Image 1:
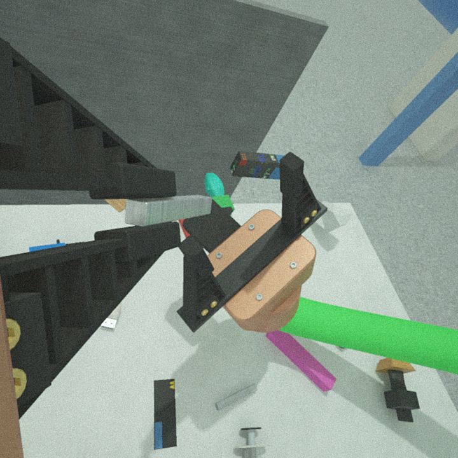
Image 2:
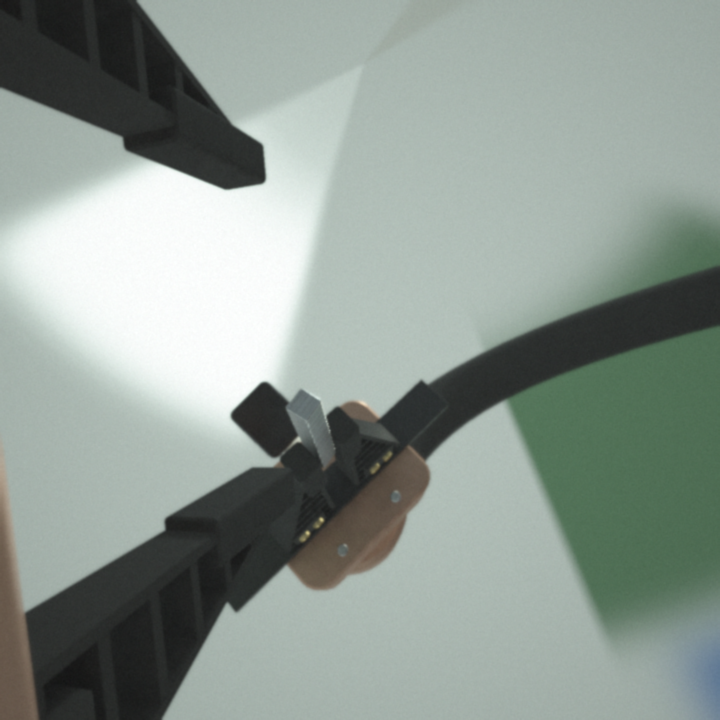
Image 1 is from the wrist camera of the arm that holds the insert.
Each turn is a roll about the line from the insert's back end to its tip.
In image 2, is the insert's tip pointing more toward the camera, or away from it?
Toward
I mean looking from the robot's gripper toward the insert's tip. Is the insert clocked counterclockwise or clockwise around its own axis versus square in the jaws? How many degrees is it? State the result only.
Clockwise, 13 degrees
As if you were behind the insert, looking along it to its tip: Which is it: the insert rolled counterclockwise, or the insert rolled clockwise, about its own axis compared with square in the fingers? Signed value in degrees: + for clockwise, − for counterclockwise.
13
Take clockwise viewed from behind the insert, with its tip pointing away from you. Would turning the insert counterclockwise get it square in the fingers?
Yes
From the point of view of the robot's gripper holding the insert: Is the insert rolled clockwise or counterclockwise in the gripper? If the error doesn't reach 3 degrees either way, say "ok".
Clockwise
